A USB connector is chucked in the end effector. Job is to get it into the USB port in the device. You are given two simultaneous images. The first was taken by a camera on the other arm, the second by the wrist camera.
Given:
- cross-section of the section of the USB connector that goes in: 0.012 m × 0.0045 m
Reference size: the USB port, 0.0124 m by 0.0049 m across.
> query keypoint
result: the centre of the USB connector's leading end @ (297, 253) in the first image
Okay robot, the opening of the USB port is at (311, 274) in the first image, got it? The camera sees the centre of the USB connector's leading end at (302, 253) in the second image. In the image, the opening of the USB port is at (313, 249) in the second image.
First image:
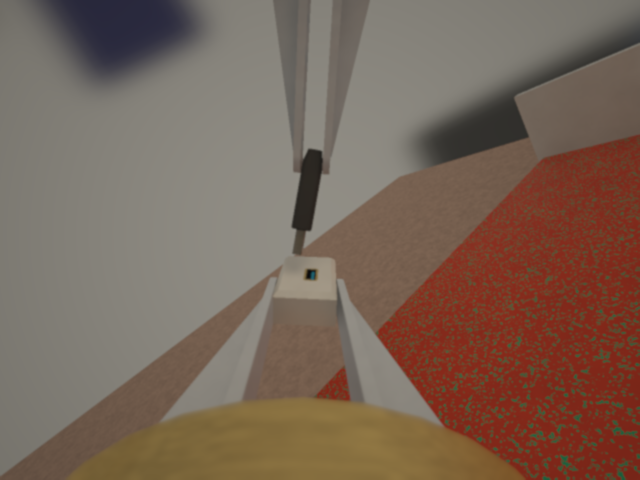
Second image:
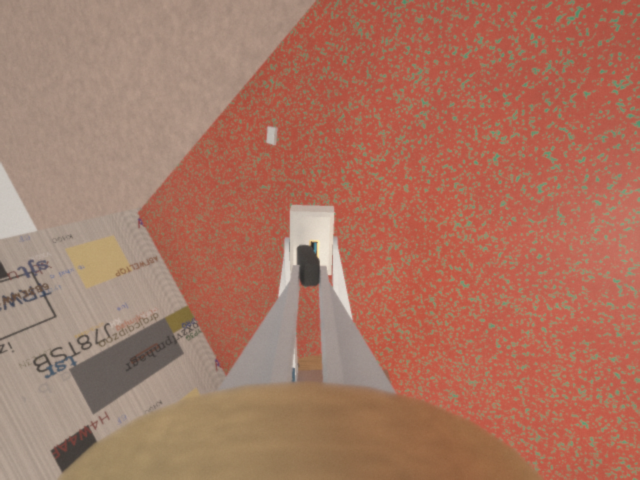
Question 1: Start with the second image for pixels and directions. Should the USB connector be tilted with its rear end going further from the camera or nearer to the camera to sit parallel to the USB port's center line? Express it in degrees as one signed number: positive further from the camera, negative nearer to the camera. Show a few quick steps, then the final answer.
Tip at (302, 253)
50 mm back along its center line: (311, 274)
If it were straight, that would be at (296, 297)
The difference has a component of 22.1 px nearer to the camera
At about 1.76 px/mm, that's 22.1 / 1.76 = 12.6 mm
Its rear end leans asin(12.6 / 50) = 15° that way, so its tip points further from the camera
So: 15
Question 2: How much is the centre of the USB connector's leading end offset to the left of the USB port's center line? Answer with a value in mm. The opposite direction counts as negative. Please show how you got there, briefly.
Tip at (302, 253), USB port at (313, 249)
Gap along the axis ≈ 10.2 mm
Pushed straight in, it lands at (303, 247)
Its miss has a component of 10.7 px to the left
Scale that way ≈ 1.5 px/mm
Offset = 10.7 / 1.5 = 7.1 mm
So: 7.1
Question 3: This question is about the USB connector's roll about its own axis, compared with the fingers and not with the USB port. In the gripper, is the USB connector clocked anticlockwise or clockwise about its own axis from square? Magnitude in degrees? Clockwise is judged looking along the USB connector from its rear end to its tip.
Anticlockwise, 1°
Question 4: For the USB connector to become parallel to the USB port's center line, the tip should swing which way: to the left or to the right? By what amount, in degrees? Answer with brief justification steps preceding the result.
Tip at (302, 253)
50 mm back along its center line: (311, 274)
If it were straight, that would be at (296, 297)
The difference has a component of 12.5 px to the right
At about 2.04 px/mm, that's 12.5 / 2.04 = 6.1 mm
Its rear end leans asin(6.1 / 50) = 7° that way, so its tip points to the left
So: Right, 7°
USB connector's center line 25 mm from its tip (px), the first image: (306, 203)
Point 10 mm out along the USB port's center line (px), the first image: (311, 255)
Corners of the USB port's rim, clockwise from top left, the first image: (306, 269), (316, 269), (315, 280), (305, 279)
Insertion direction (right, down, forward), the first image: [-0.03, 0.95, 0.30]
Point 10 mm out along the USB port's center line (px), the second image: (313, 256)
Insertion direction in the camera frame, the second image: [0.02, -0.38, 0.93]
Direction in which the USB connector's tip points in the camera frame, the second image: [-0.13, -0.14, 0.98]
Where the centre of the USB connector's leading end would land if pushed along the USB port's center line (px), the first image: (297, 272)
